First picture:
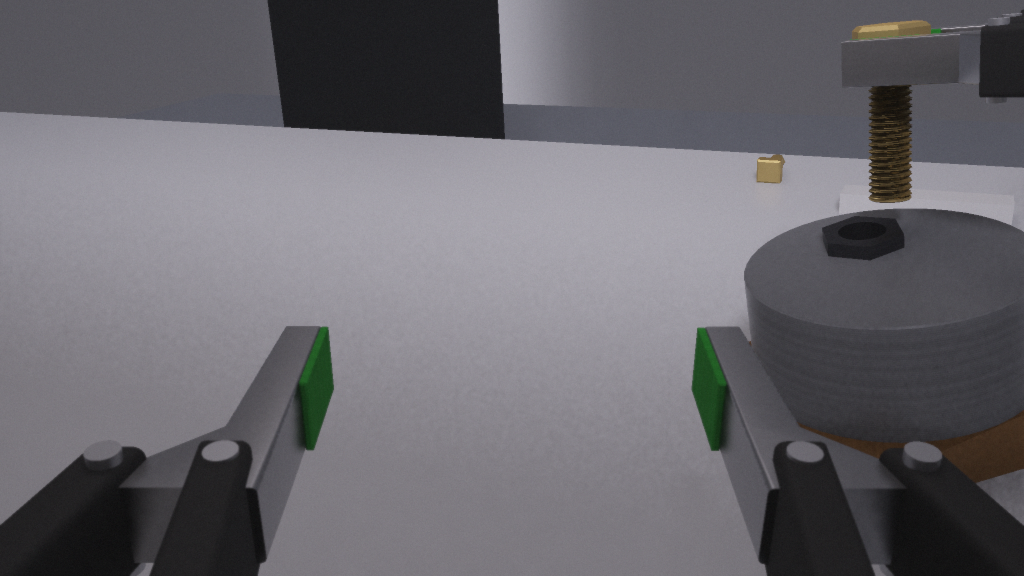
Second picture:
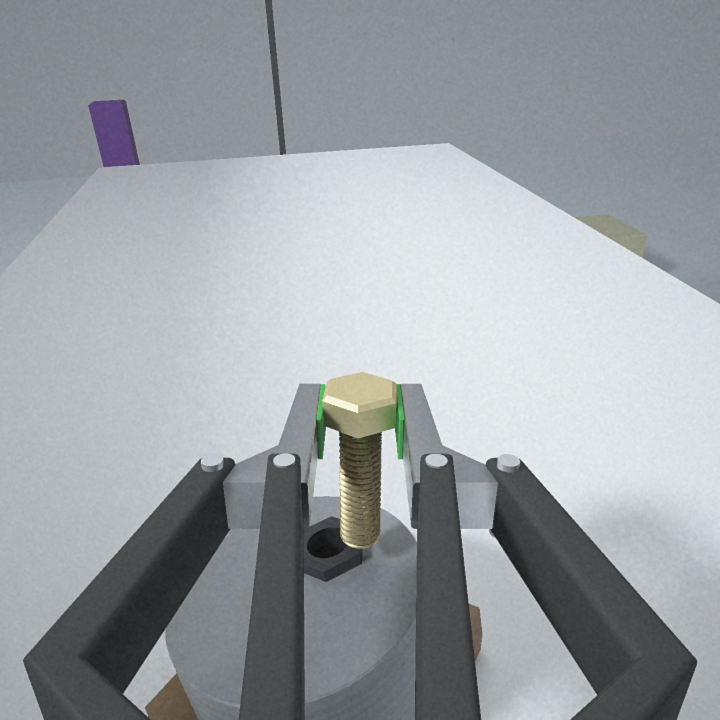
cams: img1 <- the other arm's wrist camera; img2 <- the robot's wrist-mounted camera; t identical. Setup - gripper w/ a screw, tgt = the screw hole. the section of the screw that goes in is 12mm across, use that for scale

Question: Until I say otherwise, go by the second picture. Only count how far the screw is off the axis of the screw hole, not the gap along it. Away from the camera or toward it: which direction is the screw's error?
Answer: Toward the camera.
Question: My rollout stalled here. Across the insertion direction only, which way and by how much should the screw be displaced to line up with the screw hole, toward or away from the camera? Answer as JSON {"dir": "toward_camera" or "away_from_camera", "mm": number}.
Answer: {"dir": "away_from_camera", "mm": 7}
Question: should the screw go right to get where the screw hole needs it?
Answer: no
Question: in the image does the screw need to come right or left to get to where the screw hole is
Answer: left
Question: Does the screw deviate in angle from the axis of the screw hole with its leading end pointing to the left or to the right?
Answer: left
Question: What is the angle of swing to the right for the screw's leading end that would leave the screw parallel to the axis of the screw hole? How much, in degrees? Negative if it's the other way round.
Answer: 10
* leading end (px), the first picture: (890, 199)
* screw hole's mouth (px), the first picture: (861, 230)
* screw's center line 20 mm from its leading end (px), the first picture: (890, 130)
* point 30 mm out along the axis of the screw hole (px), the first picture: (856, 130)
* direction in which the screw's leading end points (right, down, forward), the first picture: [0.11, 0.96, 0.27]
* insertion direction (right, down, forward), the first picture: [0.20, 0.90, 0.40]
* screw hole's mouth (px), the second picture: (327, 542)
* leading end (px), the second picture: (360, 535)
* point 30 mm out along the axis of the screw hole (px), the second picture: (307, 463)
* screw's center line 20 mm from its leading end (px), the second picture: (360, 480)
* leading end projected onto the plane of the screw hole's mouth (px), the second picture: (363, 549)
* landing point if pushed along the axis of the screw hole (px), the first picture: (890, 216)
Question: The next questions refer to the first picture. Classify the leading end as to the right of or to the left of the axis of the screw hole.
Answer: right
